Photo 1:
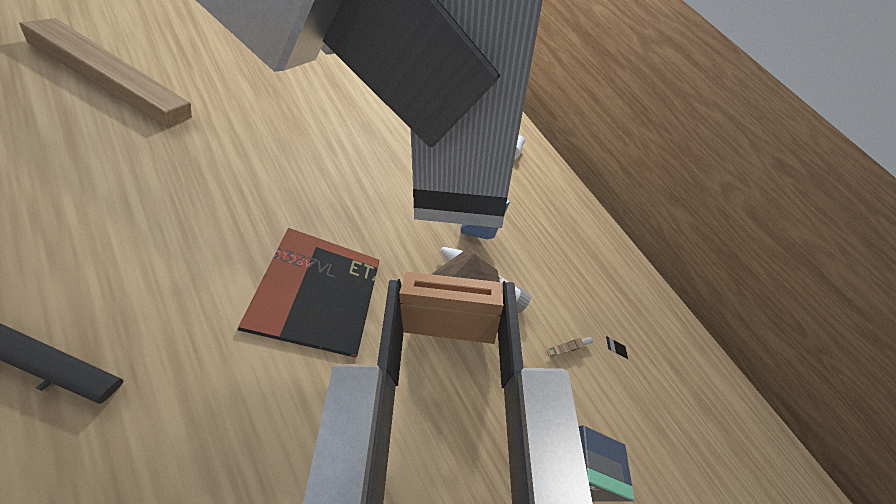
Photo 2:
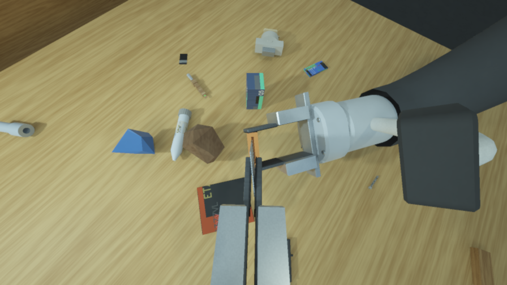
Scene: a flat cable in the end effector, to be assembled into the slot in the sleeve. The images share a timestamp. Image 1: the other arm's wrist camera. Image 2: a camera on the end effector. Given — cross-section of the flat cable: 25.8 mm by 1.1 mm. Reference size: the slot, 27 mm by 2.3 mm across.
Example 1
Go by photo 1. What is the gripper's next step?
It's lined up and straight, so guide it straight in.
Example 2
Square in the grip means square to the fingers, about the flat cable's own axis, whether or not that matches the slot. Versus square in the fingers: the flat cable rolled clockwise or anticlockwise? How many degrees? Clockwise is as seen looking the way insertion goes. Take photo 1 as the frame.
7° anticlockwise
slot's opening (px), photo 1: (452, 287)
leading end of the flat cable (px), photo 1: (457, 222)
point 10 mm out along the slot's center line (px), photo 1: (453, 266)
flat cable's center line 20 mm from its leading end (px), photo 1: (462, 157)
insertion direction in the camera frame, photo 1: [-0.03, 0.76, 0.65]
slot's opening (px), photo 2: (253, 150)
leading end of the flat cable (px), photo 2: (253, 155)
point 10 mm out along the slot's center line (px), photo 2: (253, 152)
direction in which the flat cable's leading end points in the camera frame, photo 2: [0.01, -0.12, 0.99]
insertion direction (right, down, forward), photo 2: [0.01, -0.12, 0.99]
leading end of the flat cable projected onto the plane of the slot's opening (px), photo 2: (253, 149)
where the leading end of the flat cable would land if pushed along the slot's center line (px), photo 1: (453, 287)
